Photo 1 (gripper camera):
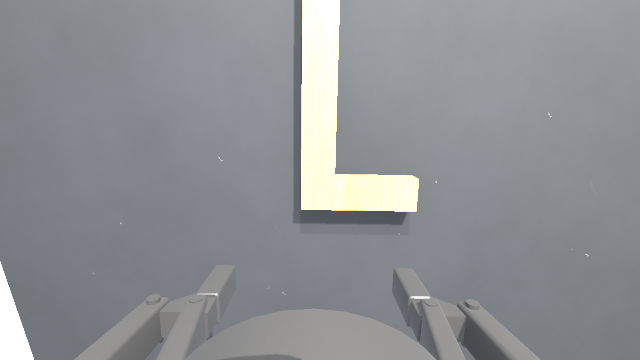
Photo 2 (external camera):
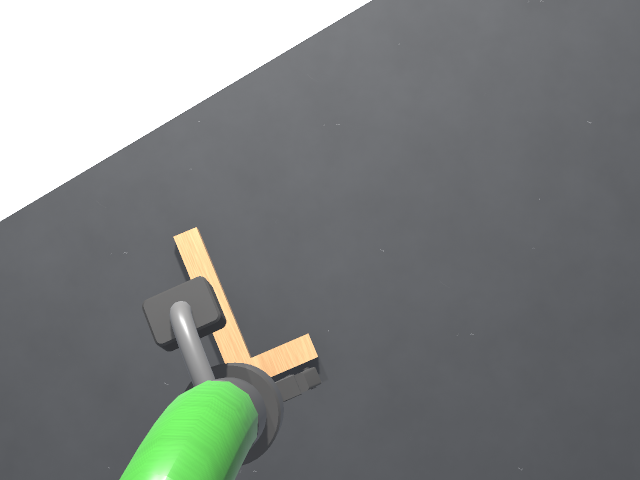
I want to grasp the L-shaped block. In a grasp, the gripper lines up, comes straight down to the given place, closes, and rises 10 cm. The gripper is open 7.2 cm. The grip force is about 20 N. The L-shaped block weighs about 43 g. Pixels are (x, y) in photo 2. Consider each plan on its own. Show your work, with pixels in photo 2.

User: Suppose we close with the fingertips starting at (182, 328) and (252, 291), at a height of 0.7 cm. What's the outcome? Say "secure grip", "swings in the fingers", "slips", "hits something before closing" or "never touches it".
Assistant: Way in: clear.
The fingers overlap it by 0.8 cm from their tips.
Width at the pads: 2.3 cm
Once gripped, the pads press on it about 5° from head-on.
Weight: about 43 g
Center of mass: (235, 322), 1.9 cm horizontally from the middle of where it's gripped
The pads can hold that.
Answer: secure grip

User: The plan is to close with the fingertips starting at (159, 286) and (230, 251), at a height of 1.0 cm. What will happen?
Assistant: Way in: clear.
The fingers overlap it by 0.5 cm from their tips.
Width at the pads: 2.2 cm
Once gripped, the pads press on it head-on.
Weight: about 43 g
Center of mass: (235, 322), 6.1 cm horizontally from the middle of where it's gripped
The pads can hold that.
Answer: It's held firmly, and lifts cleanly.
